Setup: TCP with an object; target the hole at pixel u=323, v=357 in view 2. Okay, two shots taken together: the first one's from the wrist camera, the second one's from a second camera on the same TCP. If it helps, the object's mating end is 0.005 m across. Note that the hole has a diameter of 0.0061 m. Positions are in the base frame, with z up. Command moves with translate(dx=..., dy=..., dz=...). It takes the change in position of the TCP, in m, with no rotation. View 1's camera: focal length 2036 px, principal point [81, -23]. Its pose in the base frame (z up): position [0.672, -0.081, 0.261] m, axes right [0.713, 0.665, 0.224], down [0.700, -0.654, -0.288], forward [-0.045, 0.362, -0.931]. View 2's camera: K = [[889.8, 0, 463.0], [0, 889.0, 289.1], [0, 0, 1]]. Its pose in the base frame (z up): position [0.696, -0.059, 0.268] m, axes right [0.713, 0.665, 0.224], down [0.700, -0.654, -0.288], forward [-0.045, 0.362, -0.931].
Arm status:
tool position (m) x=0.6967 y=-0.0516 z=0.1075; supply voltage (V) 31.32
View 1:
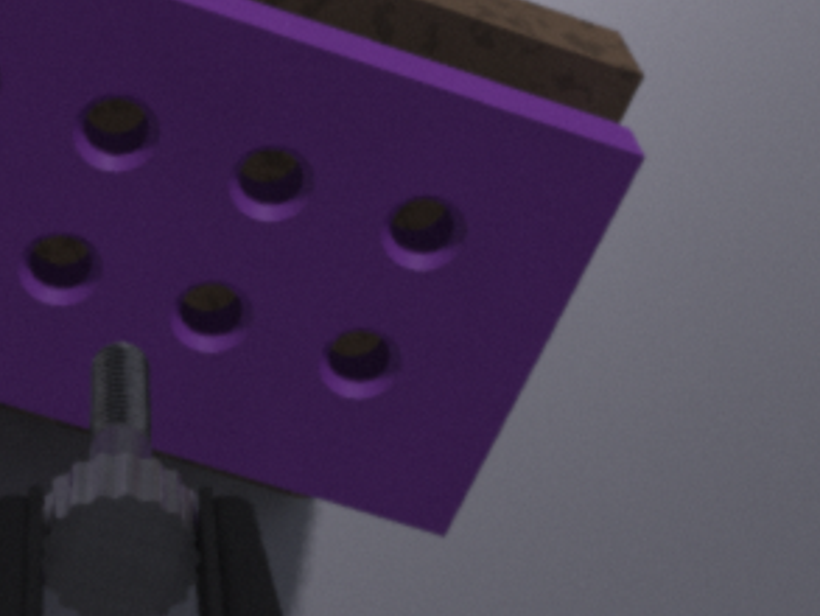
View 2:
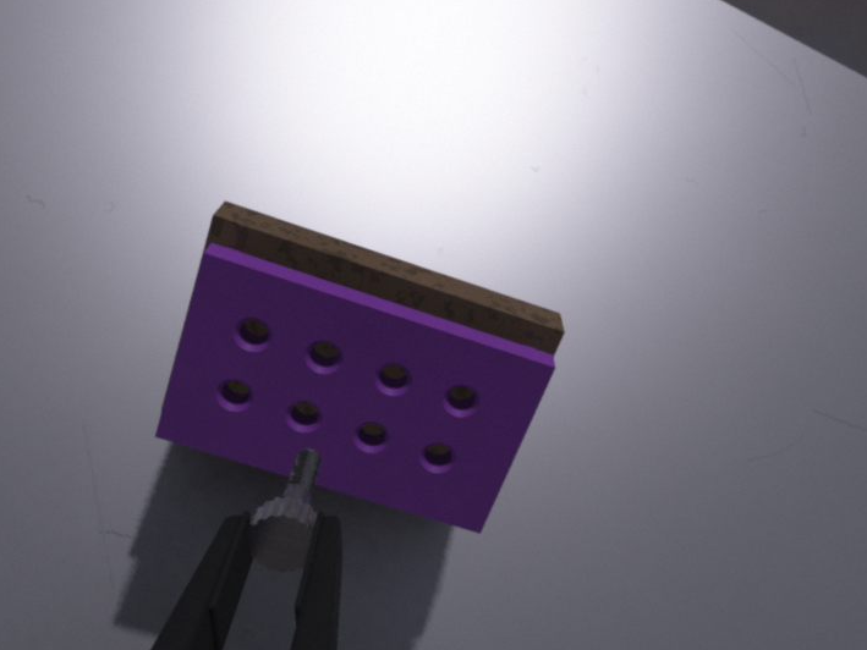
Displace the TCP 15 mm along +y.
translate(dx=0.0000, dy=0.0150, dz=0.0000)
